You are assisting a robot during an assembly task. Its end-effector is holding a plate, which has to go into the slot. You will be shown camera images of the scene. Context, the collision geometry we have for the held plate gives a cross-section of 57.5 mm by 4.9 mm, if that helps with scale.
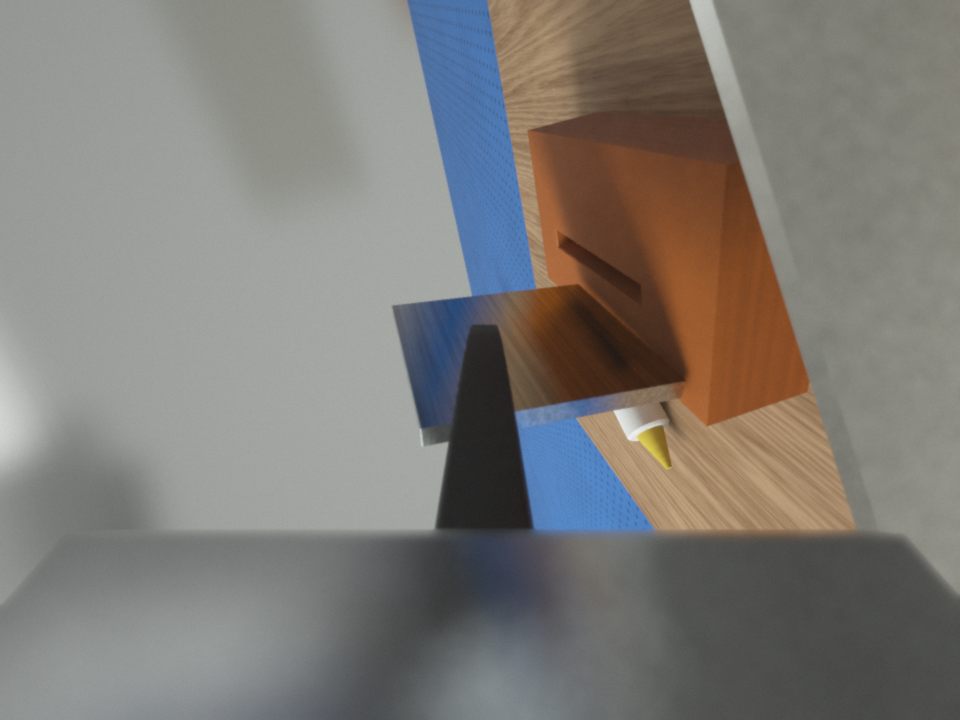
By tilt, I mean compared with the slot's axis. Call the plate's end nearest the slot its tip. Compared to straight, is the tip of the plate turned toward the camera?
No
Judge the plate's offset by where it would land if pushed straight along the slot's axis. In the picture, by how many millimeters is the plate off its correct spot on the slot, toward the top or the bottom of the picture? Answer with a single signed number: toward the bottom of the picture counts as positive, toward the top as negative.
+22.3 mm
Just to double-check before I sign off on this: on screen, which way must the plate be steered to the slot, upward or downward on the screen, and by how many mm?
Upward, 22.3 mm
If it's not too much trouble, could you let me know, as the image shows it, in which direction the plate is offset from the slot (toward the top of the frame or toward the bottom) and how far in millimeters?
Toward the bottom of the frame, 22.3 mm
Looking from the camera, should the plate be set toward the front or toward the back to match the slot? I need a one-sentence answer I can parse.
It should be set toward the back.
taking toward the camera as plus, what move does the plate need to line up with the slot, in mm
-13.4 mm
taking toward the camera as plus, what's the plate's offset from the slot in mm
+13.4 mm
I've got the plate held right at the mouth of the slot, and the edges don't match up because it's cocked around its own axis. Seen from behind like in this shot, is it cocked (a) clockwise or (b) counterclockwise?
a
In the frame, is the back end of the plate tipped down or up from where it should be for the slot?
up
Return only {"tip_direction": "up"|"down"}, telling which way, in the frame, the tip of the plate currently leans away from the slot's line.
{"tip_direction": "down"}
